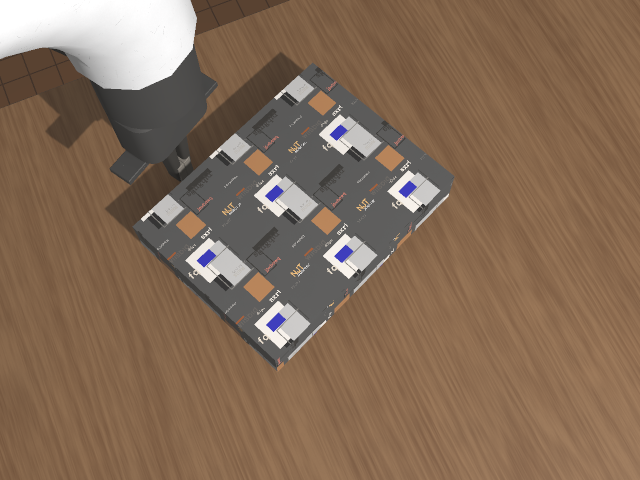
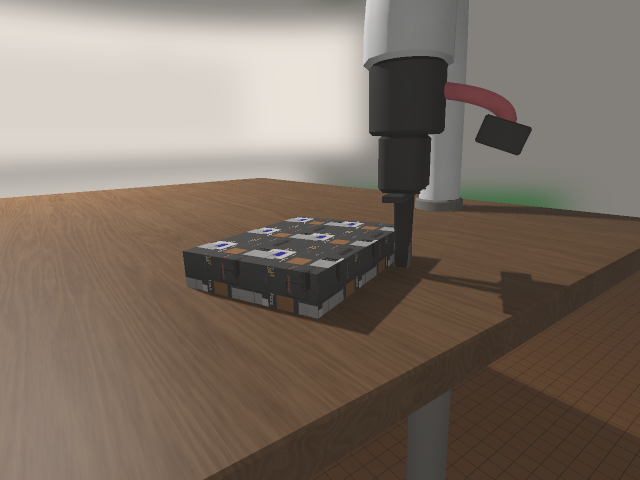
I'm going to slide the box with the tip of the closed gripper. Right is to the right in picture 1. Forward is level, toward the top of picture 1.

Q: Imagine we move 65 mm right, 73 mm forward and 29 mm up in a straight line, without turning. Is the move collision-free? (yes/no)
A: yes
